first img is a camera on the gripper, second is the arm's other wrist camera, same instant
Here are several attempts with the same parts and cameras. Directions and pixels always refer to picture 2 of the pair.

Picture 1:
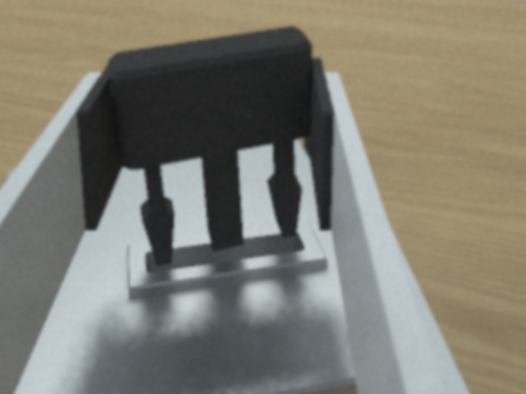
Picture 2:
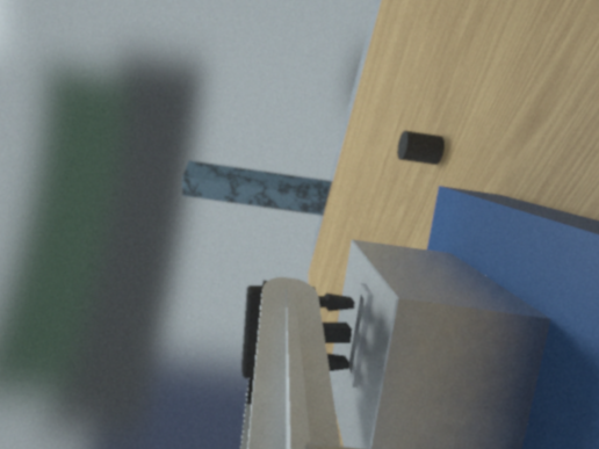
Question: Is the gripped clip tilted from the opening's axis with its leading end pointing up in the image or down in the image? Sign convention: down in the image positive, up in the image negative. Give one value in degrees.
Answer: -6

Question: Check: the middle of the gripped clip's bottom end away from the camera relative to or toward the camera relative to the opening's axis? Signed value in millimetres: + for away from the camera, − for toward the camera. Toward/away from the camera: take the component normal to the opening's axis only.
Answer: 0

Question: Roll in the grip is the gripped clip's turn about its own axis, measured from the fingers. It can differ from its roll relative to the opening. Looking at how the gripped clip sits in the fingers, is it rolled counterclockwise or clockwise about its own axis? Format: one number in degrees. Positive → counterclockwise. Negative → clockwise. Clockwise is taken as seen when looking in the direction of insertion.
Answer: +15
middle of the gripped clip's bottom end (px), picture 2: (349, 332)
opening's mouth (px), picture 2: (356, 333)
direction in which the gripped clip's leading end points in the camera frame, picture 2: [0.99, 0.06, 0.15]

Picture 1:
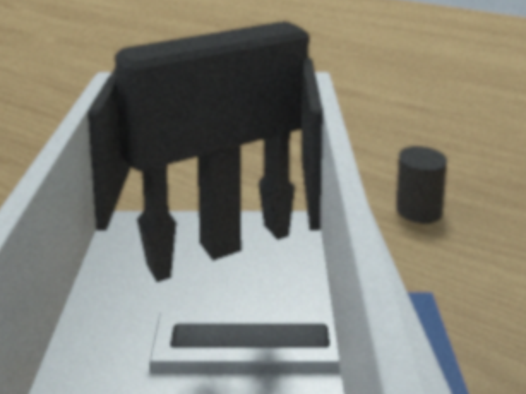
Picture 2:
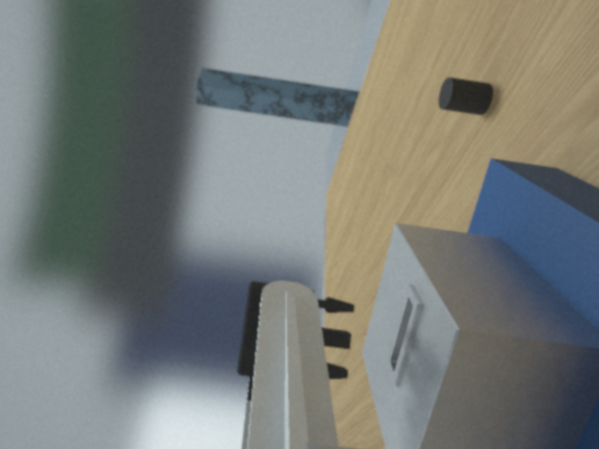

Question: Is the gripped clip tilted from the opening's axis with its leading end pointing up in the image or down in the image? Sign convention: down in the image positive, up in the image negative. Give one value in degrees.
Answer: 0

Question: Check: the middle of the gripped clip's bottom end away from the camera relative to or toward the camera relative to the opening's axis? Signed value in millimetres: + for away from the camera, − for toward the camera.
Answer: +3

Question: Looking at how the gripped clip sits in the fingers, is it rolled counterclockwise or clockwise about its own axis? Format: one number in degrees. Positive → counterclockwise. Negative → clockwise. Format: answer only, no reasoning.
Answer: +29
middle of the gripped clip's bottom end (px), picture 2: (349, 340)
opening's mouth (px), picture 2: (401, 335)
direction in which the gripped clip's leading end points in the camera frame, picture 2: [0.99, 0.14, 0.03]

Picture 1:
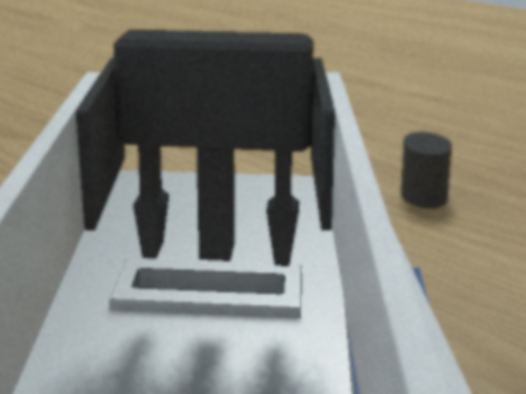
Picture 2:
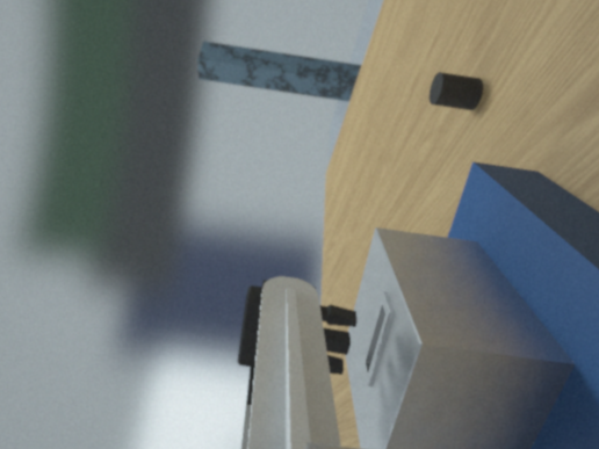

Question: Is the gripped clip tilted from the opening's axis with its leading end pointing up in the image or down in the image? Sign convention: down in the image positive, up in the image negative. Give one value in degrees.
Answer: +2

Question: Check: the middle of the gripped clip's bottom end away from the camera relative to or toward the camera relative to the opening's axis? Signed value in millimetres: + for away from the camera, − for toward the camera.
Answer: -8

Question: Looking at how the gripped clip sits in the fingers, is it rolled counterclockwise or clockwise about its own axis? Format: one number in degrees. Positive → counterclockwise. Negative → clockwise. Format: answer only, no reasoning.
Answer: -5
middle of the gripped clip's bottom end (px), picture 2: (349, 343)
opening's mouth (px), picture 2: (374, 339)
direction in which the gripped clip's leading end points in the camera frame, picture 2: [0.99, 0.16, -0.02]

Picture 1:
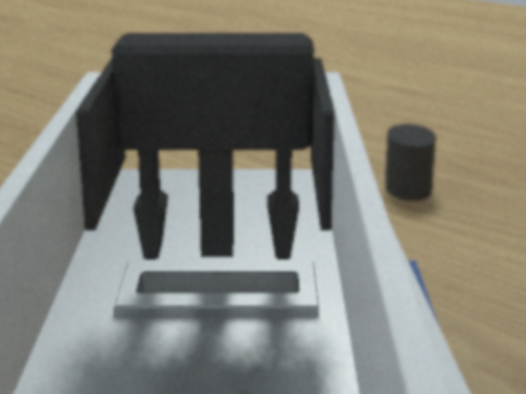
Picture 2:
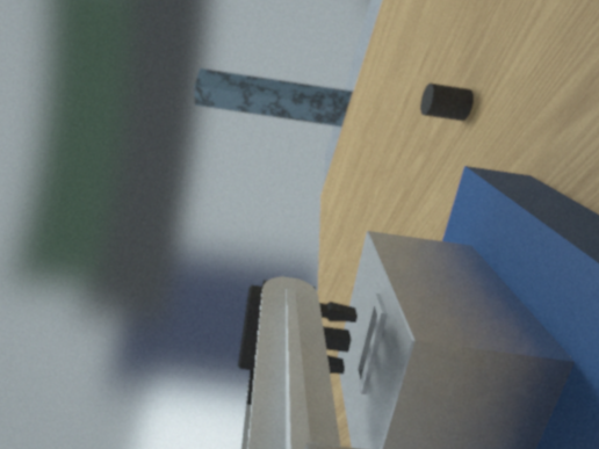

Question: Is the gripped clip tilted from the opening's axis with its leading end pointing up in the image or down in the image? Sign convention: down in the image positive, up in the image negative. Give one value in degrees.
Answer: 0

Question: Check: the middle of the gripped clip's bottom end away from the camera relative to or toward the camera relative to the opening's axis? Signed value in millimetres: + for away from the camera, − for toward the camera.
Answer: 0

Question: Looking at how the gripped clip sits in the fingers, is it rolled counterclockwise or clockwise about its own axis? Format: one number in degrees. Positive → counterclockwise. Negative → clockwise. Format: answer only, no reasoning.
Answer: 0
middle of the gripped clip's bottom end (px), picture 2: (349, 341)
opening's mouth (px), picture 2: (367, 343)
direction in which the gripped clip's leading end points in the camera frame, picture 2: [0.99, 0.14, 0.03]

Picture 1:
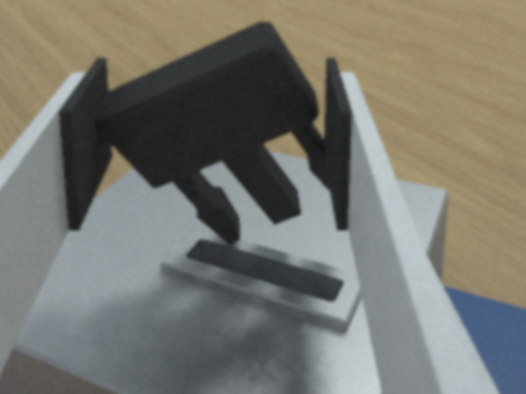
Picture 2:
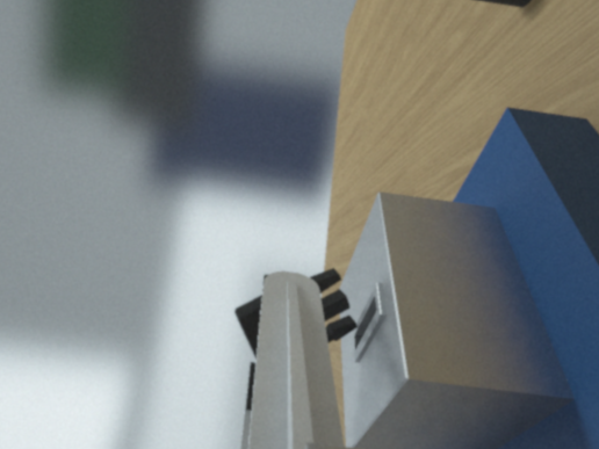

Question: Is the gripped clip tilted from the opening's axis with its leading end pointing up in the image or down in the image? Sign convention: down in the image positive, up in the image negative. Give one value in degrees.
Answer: -33

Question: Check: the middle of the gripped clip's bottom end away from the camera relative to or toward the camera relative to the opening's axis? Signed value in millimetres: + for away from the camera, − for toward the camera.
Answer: +4

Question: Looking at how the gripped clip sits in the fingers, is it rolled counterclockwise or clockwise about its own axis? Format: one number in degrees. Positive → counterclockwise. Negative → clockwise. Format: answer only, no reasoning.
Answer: +5
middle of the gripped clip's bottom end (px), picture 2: (345, 297)
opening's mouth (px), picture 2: (364, 324)
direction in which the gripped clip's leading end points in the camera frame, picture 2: [0.89, -0.41, 0.19]

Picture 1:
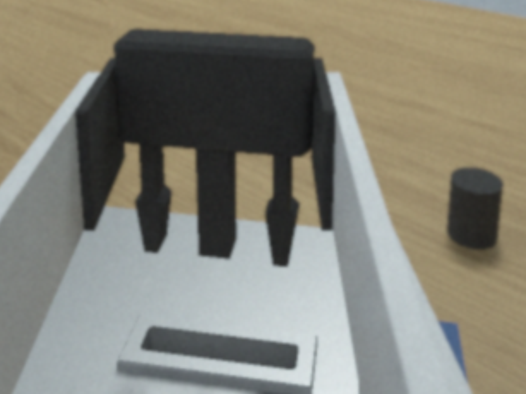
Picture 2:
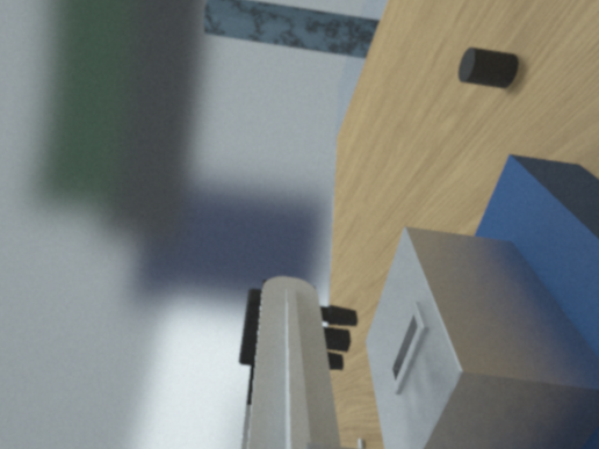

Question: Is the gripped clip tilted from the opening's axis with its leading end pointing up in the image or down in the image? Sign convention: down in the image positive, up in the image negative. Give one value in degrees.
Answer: 0

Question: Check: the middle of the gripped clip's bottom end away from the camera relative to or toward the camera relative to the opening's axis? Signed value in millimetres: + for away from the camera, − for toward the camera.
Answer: 0

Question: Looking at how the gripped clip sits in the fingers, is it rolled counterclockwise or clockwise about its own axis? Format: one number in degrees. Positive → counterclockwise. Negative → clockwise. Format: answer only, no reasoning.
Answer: -9
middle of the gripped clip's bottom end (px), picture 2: (349, 341)
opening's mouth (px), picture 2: (404, 348)
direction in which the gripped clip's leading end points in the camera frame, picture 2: [0.99, 0.14, 0.03]
